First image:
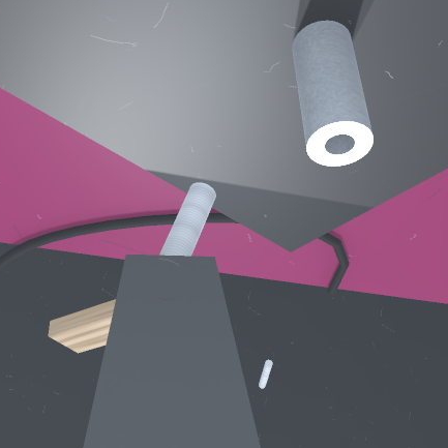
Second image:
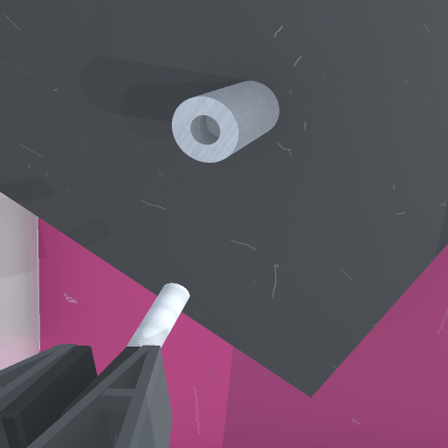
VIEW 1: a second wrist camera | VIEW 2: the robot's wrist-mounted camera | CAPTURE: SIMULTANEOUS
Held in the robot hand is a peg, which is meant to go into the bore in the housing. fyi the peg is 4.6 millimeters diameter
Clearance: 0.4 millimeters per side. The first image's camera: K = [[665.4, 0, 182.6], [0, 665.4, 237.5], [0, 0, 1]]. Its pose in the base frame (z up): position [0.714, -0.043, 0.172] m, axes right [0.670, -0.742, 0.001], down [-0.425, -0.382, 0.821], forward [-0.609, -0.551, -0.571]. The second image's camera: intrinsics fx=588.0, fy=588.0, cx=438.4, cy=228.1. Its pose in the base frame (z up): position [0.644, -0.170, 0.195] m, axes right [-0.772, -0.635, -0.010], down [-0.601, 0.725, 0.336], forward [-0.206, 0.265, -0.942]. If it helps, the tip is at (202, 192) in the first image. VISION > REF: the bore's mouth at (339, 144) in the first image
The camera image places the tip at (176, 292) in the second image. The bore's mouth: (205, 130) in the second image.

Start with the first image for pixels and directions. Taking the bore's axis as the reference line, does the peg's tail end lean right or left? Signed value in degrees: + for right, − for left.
-18
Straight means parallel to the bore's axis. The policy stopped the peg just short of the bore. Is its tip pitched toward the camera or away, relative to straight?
Its tip is pitched away from the camera.
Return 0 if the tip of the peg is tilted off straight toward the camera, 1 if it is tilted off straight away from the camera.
1
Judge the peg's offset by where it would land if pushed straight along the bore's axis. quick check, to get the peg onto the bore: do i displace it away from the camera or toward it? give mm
away from the camera, 9 mm
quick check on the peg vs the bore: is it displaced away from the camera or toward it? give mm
toward the camera, 9 mm
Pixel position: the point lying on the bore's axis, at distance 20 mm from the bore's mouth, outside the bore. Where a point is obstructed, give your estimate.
(355, 232)
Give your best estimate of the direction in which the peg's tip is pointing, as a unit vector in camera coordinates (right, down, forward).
[0.32, -0.73, 0.60]
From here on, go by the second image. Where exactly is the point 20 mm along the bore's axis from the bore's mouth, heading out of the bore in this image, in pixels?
(155, 153)
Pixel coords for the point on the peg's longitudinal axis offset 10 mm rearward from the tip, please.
(150, 336)
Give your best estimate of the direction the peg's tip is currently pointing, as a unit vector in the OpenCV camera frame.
[0.07, -0.62, 0.78]
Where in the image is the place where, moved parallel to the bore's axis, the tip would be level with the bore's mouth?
(207, 260)
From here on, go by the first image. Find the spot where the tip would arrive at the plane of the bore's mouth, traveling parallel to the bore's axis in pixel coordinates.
(201, 129)
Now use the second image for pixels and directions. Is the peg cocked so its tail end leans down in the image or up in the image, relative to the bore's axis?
down
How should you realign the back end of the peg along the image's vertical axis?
Tilt it up
